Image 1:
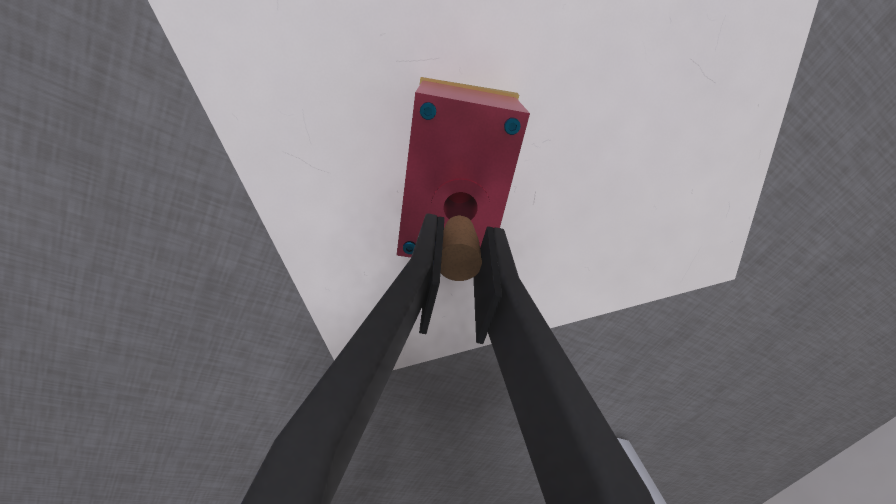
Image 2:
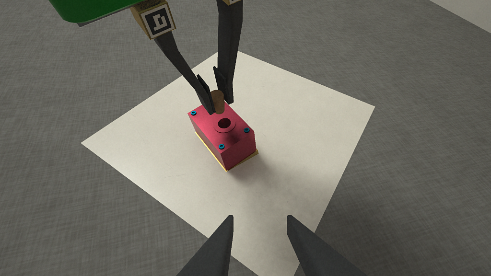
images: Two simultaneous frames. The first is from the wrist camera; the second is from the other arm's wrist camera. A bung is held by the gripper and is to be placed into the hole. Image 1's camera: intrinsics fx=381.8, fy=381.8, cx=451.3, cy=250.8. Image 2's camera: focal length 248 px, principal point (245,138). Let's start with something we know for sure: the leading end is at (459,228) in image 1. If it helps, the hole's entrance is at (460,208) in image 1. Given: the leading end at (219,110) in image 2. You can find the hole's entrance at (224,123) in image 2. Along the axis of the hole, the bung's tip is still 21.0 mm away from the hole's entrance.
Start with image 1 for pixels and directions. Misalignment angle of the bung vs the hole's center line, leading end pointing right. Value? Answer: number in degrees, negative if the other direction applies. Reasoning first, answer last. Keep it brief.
Leading end at (459,228)
20 mm back along its center line: (459,259)
If it were straight, that would be at (459,256)
The difference has a component of 1.0 px left
At about 3.11 px/mm, that's 1.0 / 3.11 = 0.3 mm
Its rear end leans asin(0.3 / 20) = 1° that way, so its leading end points right
Final answer: 1

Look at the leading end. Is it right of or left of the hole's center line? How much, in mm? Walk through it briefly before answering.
Leading end at (459,228), hole at (460,208)
Gap along the axis ≈ 21.0 mm
Pushed straight in, it lands at (458,205)
Its miss has a component of 1.7 px left
Scale that way ≈ 2.41 px/mm
Offset = 1.7 / 2.41 = 0.7 mm
Final answer: 0.7 mm left

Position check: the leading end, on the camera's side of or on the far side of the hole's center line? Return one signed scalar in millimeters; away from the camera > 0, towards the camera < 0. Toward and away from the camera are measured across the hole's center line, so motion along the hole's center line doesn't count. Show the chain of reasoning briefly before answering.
Image 1: leading end at (459,228), hole at (460,208)
Image 2: leading end at (219,110), hole at (224,123)
Let g be the gap along the axis, d the offset away from image 1's camera, and s the offset to the right in image 1
s ≈ -0.7 mm
In image 1 it looks 7.3 mm out along the axis: 0.4 g + 0.92 d = 7.3
In image 2 it looks 13.9 mm out along the axis: 0.63 g - 0.65 d + 0.42 s = 13.9
Solving: g = 21.2 mm, d = -1.3 mm
Final answer: -1.3

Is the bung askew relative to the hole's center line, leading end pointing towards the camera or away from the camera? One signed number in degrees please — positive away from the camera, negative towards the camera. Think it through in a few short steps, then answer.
Leading end at (459,228)
20 mm back along its center line: (459,259)
If it were straight, that would be at (459,256)
The difference has a component of 3.4 px away from the camera
At about 2.66 px/mm, that's 3.4 / 2.66 = 1.3 mm
Its rear end leans asin(1.3 / 20) = 4° that way, so its leading end points towards the camera
Final answer: -4
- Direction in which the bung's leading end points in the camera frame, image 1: [0.02, -0.56, 0.83]
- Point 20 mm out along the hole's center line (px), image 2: (221,111)
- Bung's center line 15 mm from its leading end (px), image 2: (217,100)
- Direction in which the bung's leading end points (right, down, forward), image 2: [0.06, 0.52, 0.85]
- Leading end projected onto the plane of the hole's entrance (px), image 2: (223,122)
